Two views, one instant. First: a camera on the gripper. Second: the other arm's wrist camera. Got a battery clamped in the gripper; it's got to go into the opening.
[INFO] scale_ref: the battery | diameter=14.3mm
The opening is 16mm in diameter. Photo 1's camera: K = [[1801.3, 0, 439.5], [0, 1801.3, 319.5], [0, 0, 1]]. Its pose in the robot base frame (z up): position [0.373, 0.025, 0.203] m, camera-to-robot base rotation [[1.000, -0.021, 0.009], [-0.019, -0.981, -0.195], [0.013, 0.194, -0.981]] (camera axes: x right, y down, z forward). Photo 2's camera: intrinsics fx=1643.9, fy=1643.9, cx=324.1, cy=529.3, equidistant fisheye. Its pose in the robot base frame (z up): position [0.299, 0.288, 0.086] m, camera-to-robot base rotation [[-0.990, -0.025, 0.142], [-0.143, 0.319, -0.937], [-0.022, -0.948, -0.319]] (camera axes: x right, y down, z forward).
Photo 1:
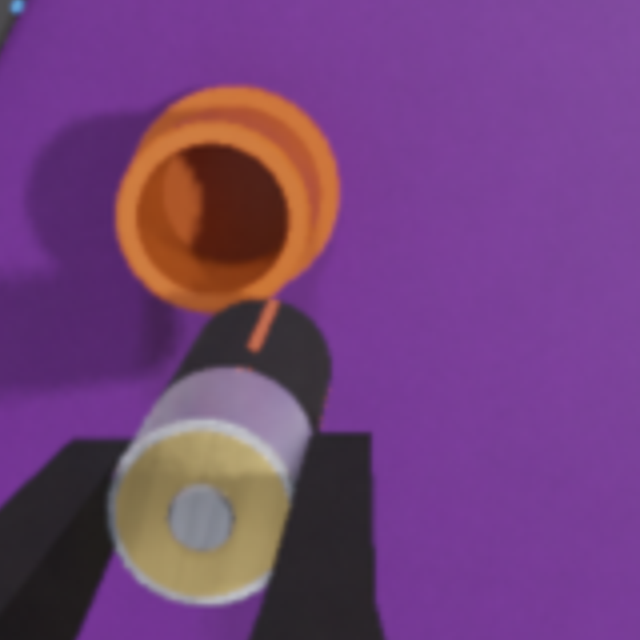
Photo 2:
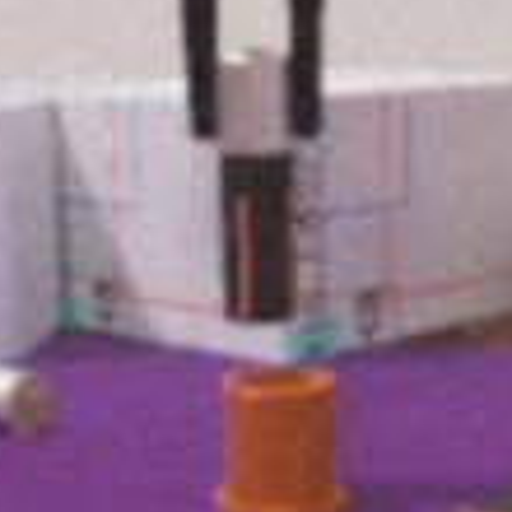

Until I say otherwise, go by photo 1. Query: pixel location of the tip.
(261,366)
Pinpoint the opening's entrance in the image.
(212,219)
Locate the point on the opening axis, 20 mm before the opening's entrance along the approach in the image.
(189,249)
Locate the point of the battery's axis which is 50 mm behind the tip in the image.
(202,514)
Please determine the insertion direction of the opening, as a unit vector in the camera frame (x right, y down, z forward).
[-0.01, -0.19, 0.98]
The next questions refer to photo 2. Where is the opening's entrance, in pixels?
(276,378)
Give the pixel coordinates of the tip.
(260,318)
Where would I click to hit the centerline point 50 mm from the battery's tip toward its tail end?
(253,55)
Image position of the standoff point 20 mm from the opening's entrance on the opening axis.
(273,270)
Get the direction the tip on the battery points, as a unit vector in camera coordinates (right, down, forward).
[0.02, 0.95, 0.32]
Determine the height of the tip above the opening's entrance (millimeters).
8.3 mm
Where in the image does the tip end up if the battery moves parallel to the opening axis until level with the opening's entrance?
(262,361)
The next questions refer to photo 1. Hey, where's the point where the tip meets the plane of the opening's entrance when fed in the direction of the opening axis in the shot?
(268,349)
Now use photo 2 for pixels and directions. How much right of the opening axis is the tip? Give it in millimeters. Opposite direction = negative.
-2.6
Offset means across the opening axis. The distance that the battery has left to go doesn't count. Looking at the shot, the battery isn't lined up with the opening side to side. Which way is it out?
Left
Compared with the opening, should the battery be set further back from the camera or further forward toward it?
Further forward
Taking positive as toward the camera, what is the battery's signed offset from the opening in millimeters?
-14.7 mm
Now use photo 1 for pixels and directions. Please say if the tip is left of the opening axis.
No
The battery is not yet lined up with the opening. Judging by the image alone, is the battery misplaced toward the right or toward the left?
Toward the right
